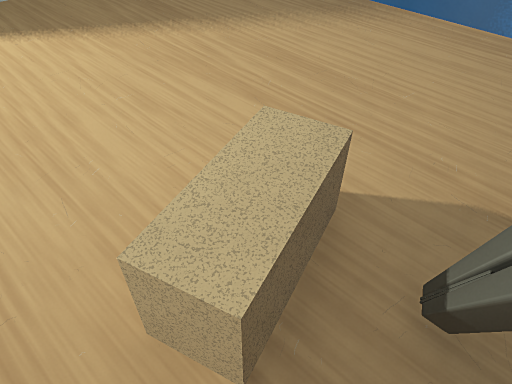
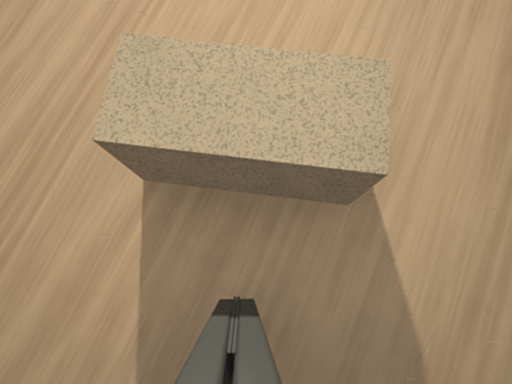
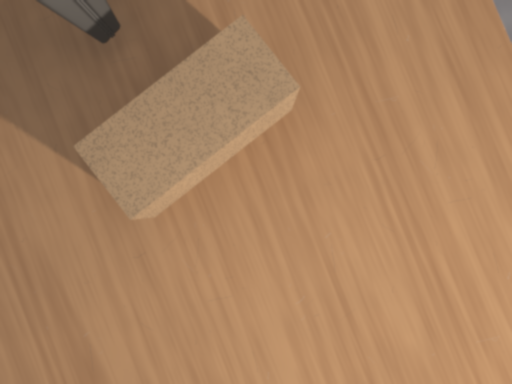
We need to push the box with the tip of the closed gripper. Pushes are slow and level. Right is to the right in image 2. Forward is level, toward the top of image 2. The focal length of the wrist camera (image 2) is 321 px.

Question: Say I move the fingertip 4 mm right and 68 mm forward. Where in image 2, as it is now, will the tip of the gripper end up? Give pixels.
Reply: (248, 157)

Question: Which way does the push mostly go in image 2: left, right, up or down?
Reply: up

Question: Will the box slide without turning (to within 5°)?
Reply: Yes

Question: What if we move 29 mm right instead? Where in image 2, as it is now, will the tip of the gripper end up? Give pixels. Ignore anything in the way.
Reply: (306, 311)

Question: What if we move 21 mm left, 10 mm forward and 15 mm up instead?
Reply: (180, 287)

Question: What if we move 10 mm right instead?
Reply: (262, 311)

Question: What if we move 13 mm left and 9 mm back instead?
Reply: (205, 333)

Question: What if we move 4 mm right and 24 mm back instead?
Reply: (246, 374)
